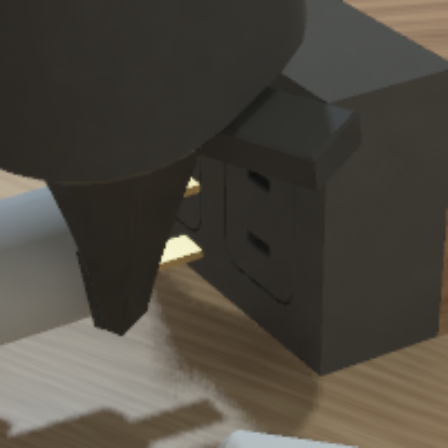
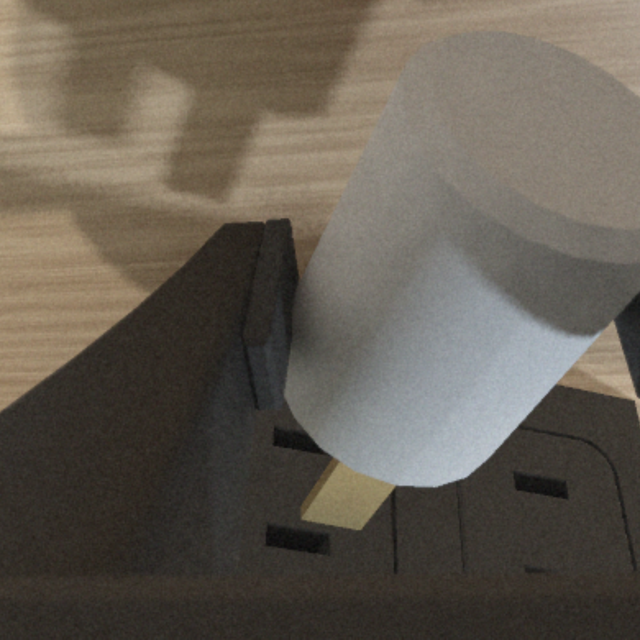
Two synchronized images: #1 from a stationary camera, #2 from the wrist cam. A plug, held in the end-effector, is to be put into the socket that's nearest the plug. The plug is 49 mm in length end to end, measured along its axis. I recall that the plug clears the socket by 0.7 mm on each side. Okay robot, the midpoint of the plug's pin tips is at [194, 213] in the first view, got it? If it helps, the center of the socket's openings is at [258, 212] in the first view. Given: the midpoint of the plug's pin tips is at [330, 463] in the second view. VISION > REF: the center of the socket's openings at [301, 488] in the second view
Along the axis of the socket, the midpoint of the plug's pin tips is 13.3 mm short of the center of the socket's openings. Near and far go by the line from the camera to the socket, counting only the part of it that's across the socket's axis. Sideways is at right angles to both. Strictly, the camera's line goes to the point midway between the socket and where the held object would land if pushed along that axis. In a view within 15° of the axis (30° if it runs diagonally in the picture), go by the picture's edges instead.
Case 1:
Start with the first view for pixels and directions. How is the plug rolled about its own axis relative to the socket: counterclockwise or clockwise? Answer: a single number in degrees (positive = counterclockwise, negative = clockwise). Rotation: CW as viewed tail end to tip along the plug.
0

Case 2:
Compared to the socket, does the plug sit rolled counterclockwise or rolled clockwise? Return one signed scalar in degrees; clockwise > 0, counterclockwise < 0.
0

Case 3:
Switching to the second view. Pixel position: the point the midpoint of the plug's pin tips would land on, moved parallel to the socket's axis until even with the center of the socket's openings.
[296, 518]

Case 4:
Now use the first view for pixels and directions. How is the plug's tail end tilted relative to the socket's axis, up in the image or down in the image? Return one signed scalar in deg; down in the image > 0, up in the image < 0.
0

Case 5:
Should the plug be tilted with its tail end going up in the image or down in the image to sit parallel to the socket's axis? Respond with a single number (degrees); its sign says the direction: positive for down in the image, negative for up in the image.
0

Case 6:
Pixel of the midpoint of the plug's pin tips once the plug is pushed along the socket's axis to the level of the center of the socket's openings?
[259, 193]

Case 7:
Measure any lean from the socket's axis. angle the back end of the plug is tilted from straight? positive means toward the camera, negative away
-2°

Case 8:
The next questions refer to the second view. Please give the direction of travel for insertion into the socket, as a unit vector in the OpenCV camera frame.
[-0.29, 0.64, 0.71]

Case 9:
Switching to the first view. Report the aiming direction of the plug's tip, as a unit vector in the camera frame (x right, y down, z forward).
[0.89, -0.33, 0.32]

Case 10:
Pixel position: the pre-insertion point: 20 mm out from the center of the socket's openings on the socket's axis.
[160, 242]

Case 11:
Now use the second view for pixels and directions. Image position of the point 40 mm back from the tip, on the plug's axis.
[503, 206]

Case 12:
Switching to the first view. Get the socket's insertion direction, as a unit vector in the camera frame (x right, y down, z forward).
[0.88, -0.32, 0.36]

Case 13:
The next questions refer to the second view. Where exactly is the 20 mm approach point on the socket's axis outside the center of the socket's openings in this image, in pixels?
[354, 400]

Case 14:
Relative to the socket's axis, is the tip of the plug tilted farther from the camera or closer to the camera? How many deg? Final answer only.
closer, 2°

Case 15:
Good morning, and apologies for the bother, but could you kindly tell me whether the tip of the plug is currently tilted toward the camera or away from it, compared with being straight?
Toward
